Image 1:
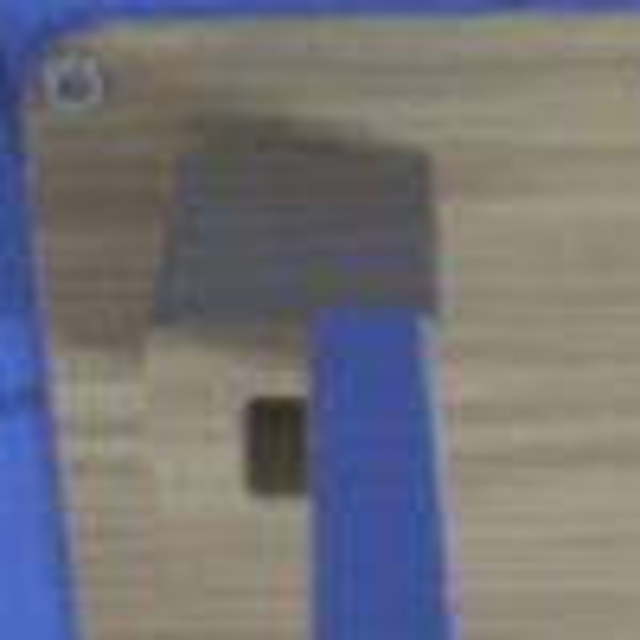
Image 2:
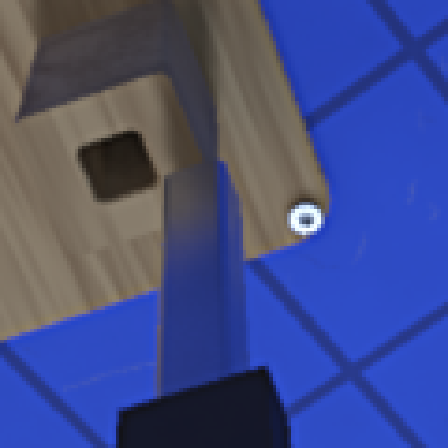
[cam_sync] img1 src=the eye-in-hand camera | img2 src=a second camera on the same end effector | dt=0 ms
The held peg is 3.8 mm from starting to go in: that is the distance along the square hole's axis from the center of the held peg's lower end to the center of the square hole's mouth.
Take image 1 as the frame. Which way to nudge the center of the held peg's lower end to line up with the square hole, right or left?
left

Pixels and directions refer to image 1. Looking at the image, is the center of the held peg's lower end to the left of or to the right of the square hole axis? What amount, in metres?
0.0053 m right

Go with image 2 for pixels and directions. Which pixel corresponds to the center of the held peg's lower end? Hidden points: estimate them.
(202, 190)

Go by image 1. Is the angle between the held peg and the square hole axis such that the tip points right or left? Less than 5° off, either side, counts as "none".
none

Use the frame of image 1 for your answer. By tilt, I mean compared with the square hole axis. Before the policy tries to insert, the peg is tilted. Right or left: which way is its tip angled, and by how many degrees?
Left, 2 degrees

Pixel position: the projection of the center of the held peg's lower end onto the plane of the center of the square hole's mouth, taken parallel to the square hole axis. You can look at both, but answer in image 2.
(202, 177)

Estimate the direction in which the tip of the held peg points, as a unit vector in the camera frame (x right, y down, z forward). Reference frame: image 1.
[-0.07, -0.38, 0.92]

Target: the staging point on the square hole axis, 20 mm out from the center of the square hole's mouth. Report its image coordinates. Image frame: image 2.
(109, 236)

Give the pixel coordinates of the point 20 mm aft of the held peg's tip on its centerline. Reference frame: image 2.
(203, 267)

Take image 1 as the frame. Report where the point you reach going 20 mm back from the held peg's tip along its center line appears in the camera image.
(375, 498)

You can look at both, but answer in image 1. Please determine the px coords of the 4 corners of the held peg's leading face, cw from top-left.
(315, 313), (420, 310), (421, 399), (319, 401)

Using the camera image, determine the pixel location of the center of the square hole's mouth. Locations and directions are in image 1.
(299, 450)

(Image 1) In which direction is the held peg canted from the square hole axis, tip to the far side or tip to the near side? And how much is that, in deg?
0°

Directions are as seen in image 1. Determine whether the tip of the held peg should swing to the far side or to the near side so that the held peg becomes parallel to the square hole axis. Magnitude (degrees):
0°

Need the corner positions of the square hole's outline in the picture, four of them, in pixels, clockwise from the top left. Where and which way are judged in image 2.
(74, 149), (137, 127), (161, 183), (98, 204)

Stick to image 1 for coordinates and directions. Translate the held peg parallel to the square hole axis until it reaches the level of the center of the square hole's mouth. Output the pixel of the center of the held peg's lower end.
(369, 332)

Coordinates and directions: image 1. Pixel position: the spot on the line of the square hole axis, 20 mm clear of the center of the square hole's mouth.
(291, 590)

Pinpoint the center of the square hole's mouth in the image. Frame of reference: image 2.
(118, 166)

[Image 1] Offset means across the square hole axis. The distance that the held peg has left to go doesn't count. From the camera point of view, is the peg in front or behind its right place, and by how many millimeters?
In front, 11.5 mm

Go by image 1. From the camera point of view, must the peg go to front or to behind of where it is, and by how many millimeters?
To behind, 11.5 mm

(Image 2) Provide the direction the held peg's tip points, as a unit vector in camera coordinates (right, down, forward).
[-0.07, -0.38, 0.92]

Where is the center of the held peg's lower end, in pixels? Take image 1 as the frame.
(369, 356)

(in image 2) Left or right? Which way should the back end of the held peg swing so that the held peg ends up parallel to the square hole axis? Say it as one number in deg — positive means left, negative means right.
0
